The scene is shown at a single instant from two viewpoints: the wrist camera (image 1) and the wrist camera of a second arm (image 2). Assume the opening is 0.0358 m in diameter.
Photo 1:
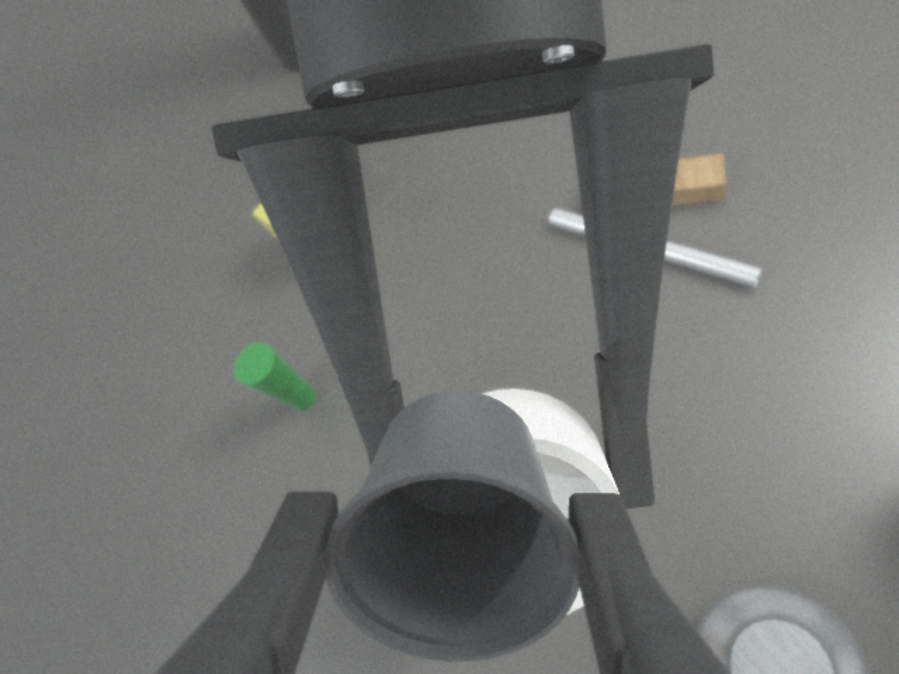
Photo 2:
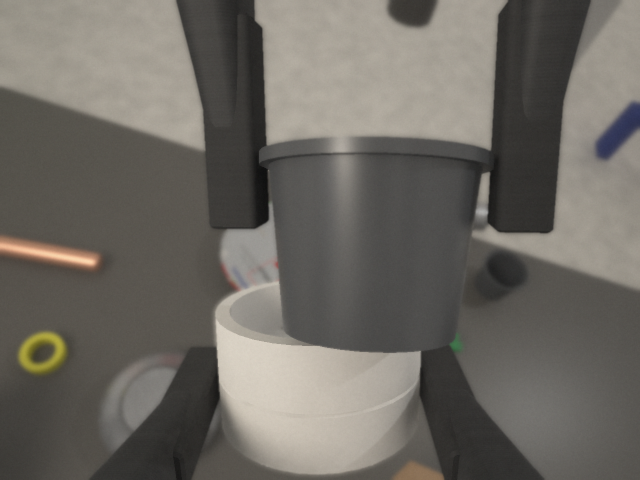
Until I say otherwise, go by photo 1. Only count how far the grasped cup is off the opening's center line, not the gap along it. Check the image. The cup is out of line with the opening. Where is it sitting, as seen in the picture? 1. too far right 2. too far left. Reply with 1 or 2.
2
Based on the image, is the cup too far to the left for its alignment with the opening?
Yes
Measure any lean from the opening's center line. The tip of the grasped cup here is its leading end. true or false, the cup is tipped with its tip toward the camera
true
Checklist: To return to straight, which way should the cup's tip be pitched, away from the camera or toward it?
The tip should be pitched 9° away from the camera.
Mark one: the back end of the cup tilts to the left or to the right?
left
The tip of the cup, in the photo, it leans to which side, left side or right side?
right
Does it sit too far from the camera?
No.
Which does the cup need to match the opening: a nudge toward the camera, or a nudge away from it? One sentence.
It needs a nudge away from the camera.
